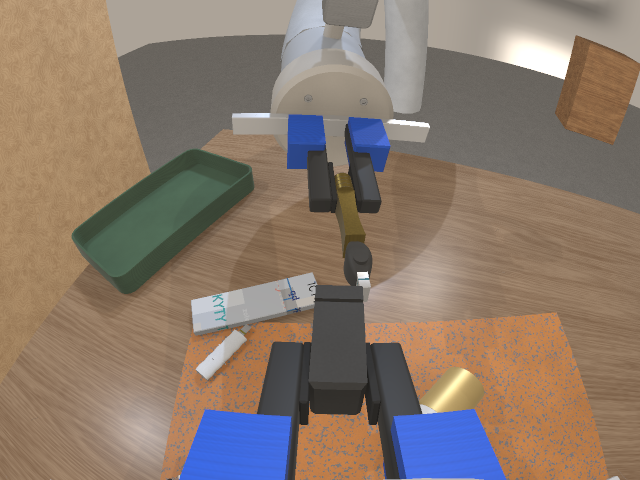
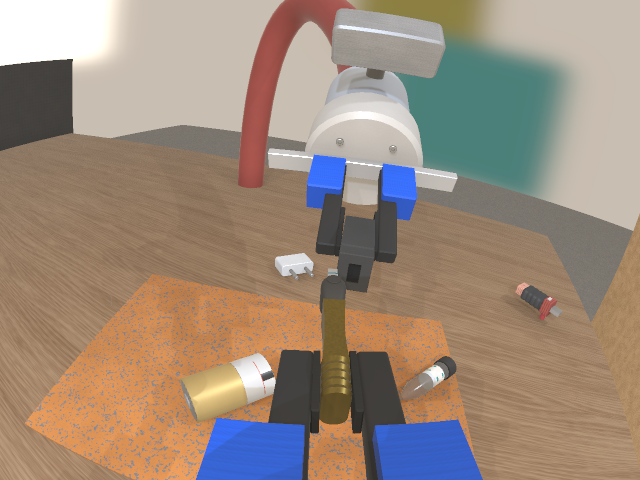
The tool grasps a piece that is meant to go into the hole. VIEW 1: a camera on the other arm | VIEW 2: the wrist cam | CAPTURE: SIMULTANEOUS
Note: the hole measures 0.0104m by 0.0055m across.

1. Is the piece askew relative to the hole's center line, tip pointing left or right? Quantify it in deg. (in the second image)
7° left

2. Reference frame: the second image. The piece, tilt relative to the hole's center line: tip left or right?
Left

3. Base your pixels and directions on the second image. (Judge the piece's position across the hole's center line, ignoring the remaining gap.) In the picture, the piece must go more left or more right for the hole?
More right

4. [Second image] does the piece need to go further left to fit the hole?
no

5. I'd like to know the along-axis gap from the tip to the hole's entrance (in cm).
0.5

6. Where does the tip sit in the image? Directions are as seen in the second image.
(332, 276)

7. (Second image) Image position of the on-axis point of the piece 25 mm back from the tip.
(332, 310)

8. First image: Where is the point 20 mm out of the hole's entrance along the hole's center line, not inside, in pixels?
(338, 267)

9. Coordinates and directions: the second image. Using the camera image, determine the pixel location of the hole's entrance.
(353, 273)

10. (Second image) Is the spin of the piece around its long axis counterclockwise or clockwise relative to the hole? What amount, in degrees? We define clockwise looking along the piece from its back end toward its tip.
2° counterclockwise

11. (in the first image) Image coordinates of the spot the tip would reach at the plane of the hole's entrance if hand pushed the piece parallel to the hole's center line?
(364, 305)

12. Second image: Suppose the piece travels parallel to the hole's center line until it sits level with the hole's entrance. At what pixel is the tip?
(333, 270)

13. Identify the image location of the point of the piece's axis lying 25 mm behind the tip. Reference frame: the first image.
(354, 249)

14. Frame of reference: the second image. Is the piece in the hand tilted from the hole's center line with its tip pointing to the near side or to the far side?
Far side

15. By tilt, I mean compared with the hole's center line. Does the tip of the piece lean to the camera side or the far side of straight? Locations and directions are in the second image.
It leans to the far side, by 5°.

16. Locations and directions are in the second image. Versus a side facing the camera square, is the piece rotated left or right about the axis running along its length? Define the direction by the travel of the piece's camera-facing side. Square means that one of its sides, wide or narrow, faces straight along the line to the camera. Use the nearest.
Right

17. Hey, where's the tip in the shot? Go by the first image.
(363, 295)

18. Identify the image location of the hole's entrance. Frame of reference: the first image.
(338, 304)

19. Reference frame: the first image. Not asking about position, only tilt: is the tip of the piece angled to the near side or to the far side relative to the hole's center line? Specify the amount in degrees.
5° to the far side

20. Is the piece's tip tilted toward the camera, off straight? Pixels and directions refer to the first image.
No.
